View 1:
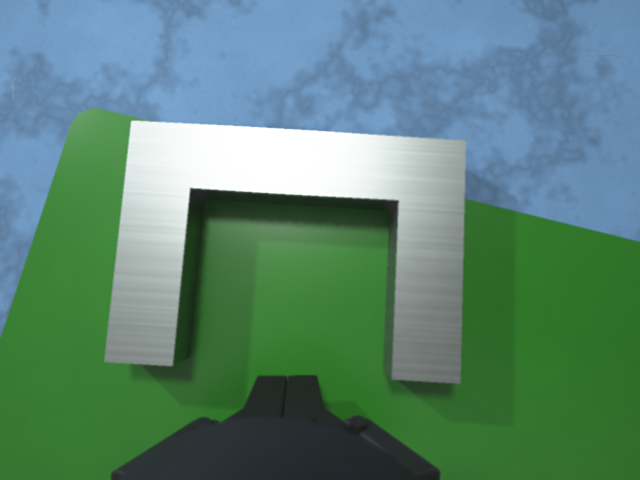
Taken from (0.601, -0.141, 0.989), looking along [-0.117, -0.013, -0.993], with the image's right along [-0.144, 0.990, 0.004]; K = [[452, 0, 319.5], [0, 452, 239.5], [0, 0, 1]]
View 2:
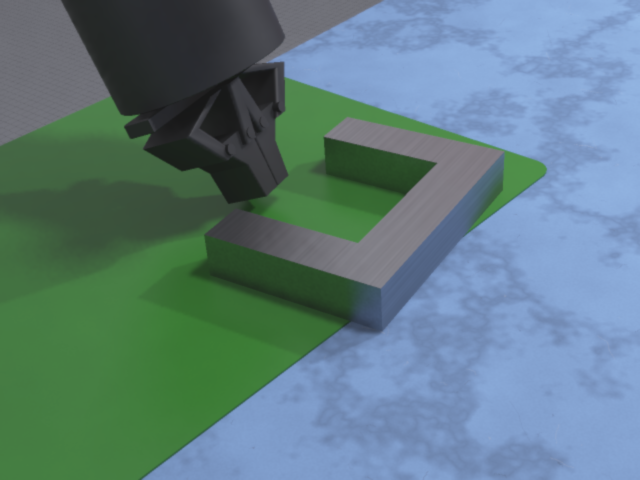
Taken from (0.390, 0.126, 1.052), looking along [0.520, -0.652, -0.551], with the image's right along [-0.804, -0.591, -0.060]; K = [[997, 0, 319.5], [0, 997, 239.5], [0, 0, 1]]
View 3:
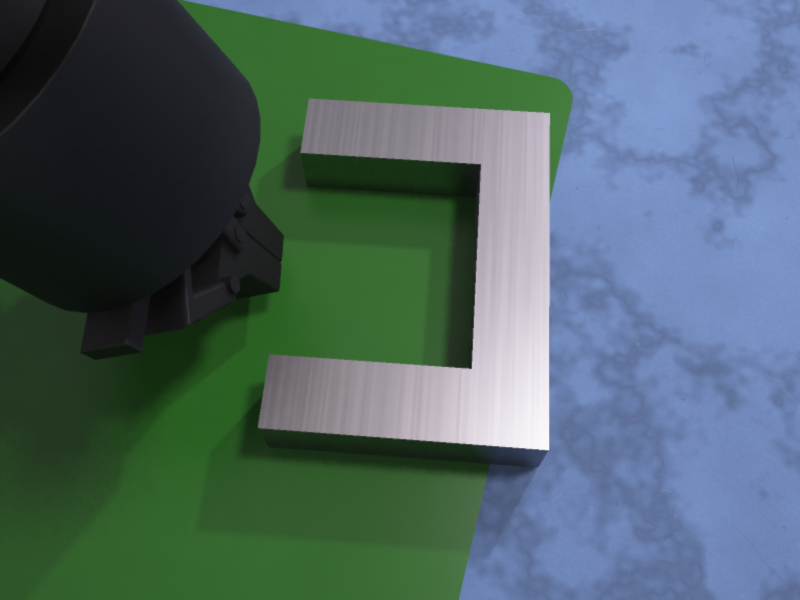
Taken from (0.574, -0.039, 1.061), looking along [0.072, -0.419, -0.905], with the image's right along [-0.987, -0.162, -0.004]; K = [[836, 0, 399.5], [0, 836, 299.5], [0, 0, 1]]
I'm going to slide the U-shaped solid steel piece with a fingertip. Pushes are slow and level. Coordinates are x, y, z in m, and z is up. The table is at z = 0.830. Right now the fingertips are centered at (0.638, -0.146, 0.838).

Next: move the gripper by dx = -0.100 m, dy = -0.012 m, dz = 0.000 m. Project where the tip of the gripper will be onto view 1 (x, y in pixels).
(297, 107)

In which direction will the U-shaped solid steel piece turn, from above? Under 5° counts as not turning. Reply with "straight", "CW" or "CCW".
straight
